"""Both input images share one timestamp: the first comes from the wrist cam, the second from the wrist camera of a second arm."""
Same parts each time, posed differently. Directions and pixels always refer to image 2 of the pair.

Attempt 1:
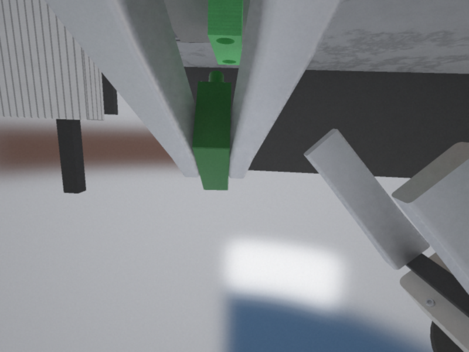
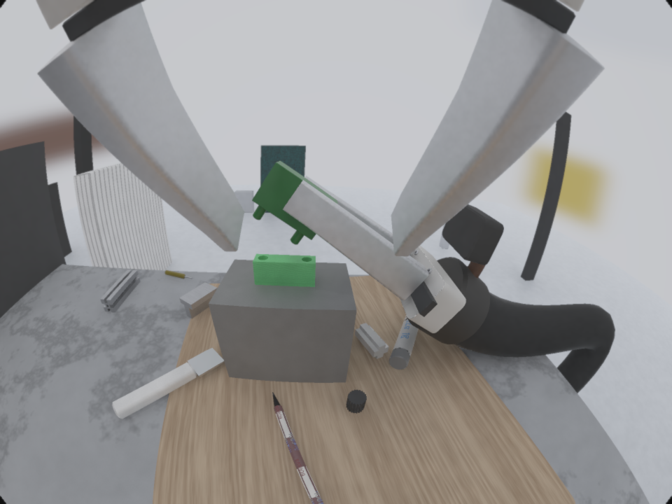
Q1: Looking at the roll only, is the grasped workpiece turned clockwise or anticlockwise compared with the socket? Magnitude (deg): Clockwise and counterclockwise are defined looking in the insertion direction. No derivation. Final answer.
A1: 3 deg clockwise

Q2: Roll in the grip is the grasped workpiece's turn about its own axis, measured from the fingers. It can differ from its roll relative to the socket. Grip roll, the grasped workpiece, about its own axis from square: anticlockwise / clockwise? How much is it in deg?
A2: 0 deg

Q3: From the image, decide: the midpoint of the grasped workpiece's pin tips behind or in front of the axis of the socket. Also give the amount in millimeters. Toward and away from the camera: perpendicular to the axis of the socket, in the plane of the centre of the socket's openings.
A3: 6.2 mm behind

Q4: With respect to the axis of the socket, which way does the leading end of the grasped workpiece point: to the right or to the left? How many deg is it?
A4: 32 deg left

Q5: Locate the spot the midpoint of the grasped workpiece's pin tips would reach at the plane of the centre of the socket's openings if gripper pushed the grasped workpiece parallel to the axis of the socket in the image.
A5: (275, 255)

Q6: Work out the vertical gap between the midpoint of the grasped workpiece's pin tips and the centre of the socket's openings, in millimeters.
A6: 21.3

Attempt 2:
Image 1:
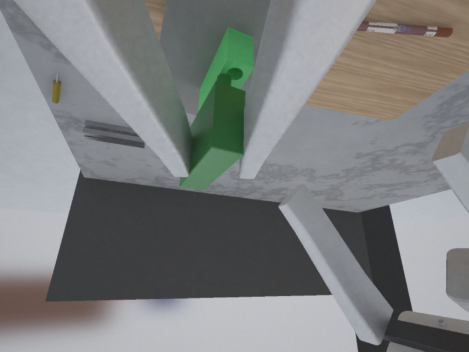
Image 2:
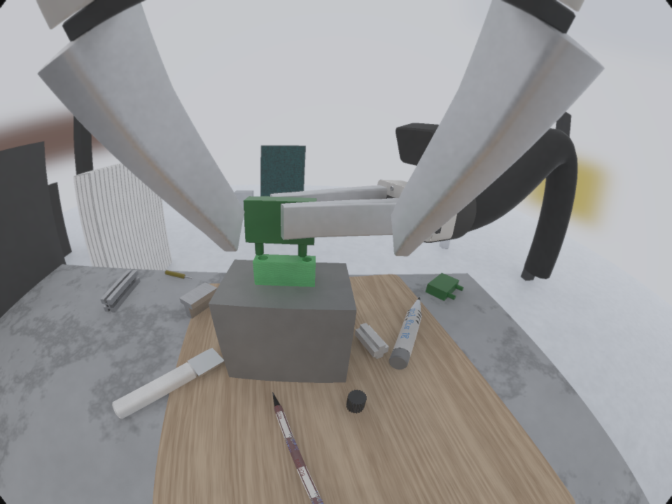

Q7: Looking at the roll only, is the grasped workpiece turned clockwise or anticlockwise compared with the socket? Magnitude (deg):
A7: 1 deg clockwise

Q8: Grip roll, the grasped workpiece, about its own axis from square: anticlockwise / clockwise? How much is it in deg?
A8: 23 deg clockwise

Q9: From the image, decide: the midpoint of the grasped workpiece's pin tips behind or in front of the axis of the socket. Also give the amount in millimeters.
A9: 4.9 mm behind

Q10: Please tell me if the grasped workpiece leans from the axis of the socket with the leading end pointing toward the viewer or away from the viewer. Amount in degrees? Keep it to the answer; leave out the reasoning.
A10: 1 deg toward

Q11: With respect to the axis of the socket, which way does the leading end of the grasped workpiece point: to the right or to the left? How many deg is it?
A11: 0 deg

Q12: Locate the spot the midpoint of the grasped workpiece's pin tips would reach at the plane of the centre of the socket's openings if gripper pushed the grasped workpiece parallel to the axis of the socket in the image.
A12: (280, 255)

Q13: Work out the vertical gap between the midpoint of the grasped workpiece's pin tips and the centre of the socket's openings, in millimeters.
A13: 1.0

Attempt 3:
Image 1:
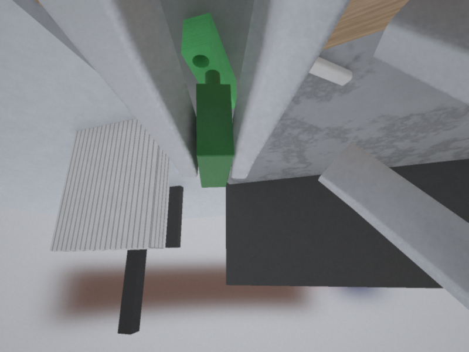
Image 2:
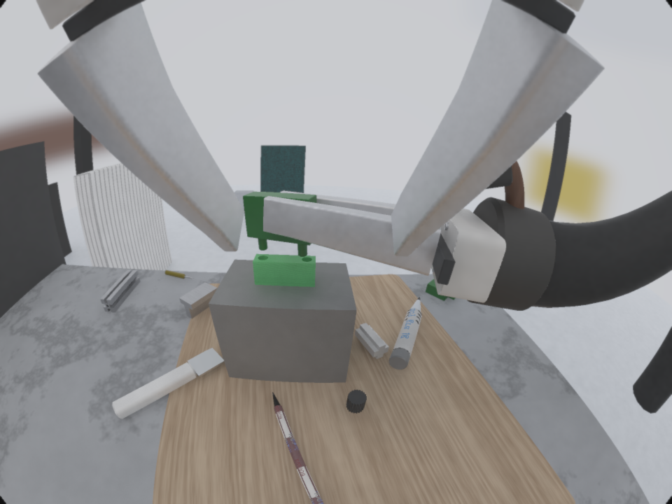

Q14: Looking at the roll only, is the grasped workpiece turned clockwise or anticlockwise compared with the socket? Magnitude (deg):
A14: 21 deg clockwise

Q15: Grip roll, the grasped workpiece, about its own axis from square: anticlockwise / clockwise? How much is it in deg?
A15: 4 deg clockwise

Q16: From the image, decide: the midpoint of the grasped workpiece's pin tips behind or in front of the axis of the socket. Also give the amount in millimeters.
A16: 1.5 mm behind

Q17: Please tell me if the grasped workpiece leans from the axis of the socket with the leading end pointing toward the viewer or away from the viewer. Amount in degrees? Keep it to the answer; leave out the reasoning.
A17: 1 deg away

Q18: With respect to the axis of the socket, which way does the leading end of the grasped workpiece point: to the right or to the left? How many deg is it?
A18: 3 deg right

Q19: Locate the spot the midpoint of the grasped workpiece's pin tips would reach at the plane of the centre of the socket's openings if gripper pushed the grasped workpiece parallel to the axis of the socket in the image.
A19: (282, 257)

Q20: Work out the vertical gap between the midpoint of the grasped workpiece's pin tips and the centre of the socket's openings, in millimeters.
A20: 5.0

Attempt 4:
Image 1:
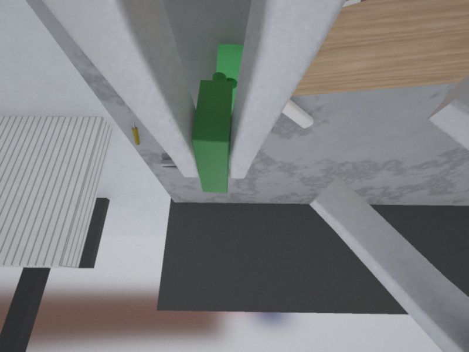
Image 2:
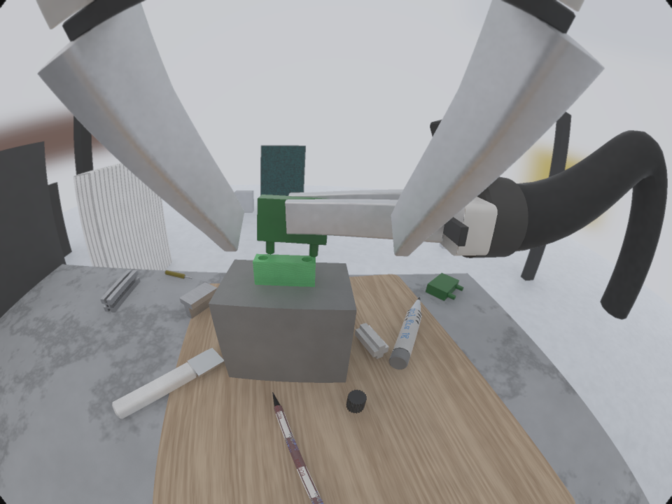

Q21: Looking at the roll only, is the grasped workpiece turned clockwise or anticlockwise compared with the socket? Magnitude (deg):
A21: 0 deg

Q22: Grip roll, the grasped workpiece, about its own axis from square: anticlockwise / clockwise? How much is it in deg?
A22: 0 deg

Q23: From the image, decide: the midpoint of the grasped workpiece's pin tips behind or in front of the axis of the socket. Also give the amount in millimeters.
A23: 4.7 mm behind

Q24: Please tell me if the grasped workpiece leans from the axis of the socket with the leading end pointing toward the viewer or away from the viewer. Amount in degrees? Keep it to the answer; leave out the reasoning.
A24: 2 deg toward

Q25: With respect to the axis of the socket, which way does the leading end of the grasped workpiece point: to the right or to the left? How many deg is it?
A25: 2 deg left

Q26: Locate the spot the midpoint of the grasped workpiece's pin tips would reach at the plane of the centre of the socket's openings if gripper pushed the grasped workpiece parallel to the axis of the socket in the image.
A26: (291, 255)

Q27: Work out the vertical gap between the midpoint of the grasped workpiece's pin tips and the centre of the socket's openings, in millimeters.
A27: 1.5

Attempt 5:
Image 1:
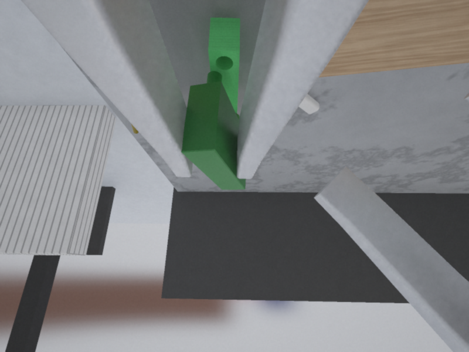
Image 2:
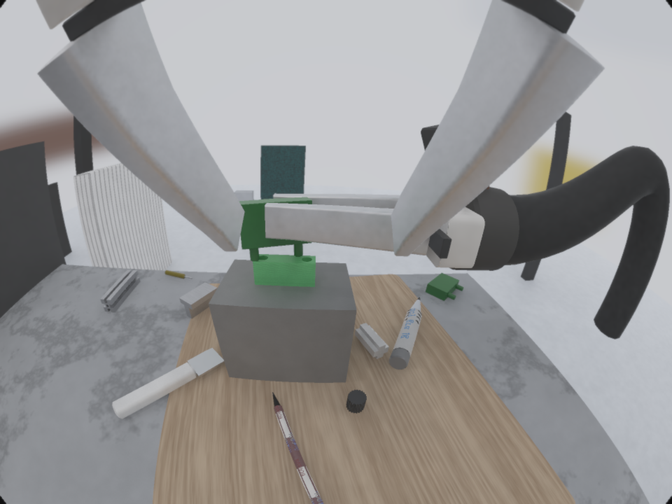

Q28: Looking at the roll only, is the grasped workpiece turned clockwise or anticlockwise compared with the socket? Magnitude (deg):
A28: 16 deg anticlockwise

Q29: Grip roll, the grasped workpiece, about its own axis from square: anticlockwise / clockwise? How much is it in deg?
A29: 17 deg anticlockwise

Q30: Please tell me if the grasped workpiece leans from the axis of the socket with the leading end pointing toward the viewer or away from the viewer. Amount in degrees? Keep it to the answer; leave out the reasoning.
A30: 3 deg toward

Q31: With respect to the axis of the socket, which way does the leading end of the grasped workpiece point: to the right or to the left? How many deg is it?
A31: 1 deg right

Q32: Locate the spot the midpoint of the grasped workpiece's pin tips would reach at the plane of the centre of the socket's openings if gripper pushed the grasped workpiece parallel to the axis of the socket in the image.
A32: (276, 258)

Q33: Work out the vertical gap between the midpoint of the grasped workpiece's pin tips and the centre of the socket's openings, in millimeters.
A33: 0.6

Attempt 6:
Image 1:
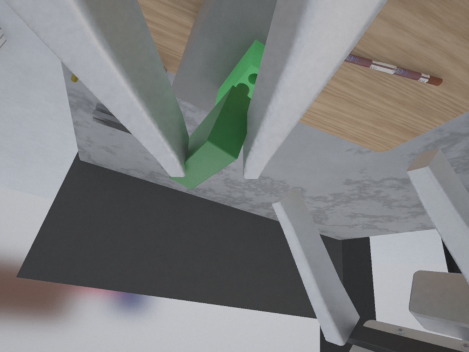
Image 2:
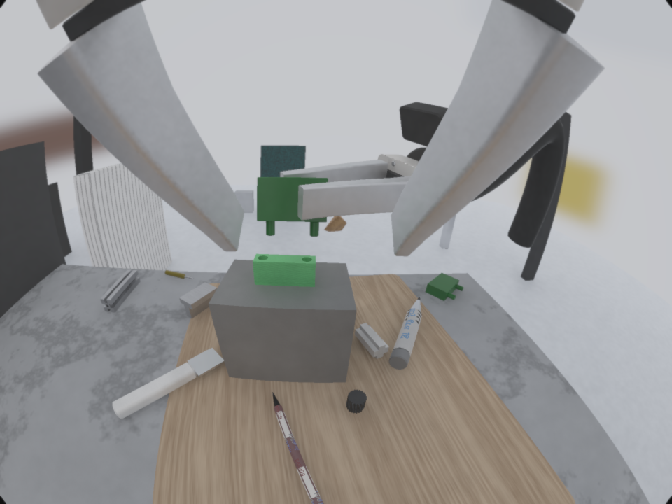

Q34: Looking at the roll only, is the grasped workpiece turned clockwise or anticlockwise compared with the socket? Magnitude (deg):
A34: 1 deg clockwise

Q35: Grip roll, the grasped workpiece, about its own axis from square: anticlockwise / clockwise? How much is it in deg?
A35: 29 deg clockwise

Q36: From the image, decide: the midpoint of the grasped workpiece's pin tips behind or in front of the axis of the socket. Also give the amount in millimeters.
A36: 8.0 mm behind

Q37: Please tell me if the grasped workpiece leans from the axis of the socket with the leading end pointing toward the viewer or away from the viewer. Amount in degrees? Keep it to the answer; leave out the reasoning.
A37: 10 deg toward

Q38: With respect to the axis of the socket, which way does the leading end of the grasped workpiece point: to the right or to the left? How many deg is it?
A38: 0 deg

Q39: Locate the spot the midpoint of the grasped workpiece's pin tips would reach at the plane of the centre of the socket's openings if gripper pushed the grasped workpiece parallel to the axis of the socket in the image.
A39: (292, 254)

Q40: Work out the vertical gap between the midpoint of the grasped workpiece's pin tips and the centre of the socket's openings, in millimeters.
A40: 15.9
